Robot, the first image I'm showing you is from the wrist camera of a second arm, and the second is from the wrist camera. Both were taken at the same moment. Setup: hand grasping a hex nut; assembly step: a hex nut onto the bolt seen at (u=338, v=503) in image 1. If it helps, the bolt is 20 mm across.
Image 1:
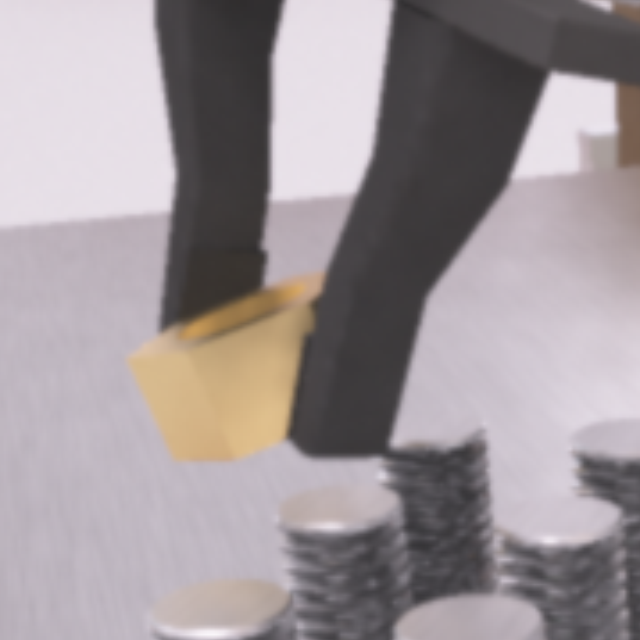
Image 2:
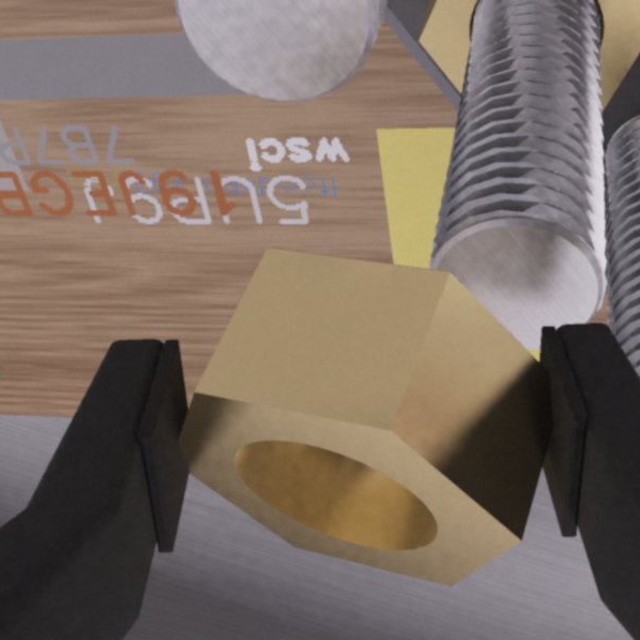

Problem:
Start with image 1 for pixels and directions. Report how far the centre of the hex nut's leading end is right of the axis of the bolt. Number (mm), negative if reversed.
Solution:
-6.1
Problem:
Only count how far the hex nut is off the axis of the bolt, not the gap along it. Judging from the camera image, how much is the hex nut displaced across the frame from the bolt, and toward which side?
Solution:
6.1 mm toward the left
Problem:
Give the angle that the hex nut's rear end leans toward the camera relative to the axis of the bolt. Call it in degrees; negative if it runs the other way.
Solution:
-4.1
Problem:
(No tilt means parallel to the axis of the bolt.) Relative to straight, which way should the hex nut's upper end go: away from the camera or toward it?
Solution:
Its upper end should go toward the camera.
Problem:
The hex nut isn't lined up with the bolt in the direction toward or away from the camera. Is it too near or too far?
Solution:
Too far
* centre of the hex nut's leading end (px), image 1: (287, 416)
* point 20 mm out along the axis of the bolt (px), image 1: (323, 374)
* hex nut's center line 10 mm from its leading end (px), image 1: (260, 355)
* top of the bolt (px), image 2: (514, 291)
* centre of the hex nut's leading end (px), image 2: (390, 355)
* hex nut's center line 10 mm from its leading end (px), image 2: (358, 436)
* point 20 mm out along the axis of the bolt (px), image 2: (503, 425)
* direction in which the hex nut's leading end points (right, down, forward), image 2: [0.33, -0.79, 0.52]
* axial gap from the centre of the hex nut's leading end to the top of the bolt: 11.2 mm
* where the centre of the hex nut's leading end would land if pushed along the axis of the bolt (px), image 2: (404, 286)
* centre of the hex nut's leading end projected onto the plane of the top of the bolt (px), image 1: (296, 485)
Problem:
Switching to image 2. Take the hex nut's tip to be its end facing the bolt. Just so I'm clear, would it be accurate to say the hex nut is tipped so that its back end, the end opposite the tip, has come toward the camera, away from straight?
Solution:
No
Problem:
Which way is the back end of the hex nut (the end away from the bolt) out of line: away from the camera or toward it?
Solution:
Away from the camera
